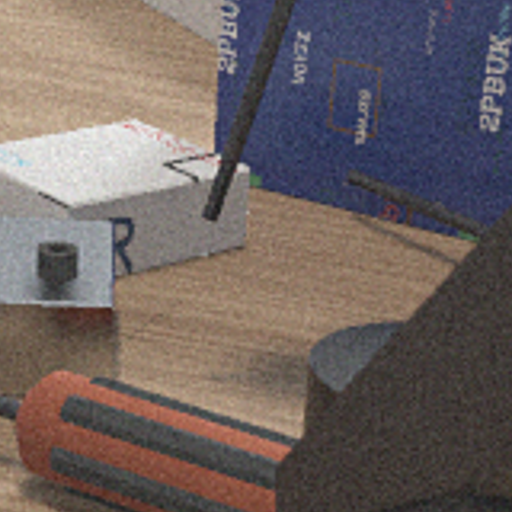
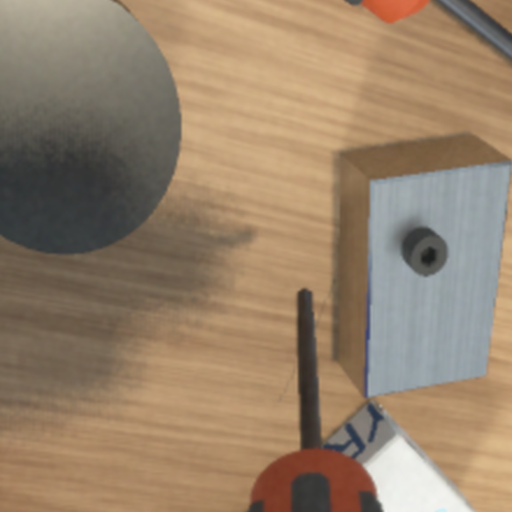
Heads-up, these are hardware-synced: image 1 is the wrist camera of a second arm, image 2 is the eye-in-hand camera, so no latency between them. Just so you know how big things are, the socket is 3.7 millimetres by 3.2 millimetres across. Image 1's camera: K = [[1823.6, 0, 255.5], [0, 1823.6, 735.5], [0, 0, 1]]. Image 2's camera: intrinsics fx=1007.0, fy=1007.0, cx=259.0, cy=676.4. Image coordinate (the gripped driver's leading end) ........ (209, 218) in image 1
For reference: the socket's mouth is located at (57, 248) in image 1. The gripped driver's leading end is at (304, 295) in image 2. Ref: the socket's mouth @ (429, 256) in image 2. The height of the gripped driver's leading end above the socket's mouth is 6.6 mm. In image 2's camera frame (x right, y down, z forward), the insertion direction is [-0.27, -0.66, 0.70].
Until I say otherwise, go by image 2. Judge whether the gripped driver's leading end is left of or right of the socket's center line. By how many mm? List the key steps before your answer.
Leading end at (304, 295), socket at (429, 256)
Gap along the axis ≈ 6.6 mm
Pushed straight in, it lands at (294, 282)
Its miss has a component of 135.7 px left
Scale that way ≈ 4.92 px/mm
Offset = 135.7 / 4.92 = 27.6 mm
Final answer: left, 27.6 mm
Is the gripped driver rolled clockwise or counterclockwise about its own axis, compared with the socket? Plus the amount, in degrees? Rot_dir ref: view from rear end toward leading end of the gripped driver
Hard to tell from this view: probably between 32° clockwise and 2° counterclockwise. I'd look again from closer, or from another side.
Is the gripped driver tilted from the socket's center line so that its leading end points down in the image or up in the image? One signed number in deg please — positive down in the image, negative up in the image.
-2
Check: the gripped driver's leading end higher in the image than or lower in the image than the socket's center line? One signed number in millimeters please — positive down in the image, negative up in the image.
+2.1
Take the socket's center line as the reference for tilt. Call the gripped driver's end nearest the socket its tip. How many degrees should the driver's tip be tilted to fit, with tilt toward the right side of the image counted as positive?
-16°
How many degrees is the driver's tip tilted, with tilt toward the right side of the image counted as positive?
16°
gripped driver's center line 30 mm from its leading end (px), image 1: (265, 58)
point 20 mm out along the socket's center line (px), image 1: (58, 138)
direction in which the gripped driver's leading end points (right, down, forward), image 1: [-0.34, 0.80, 0.49]
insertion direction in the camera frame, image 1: [-0.07, 0.82, 0.56]
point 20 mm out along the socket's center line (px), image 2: (472, 296)
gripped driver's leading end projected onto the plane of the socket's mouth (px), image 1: (207, 253)
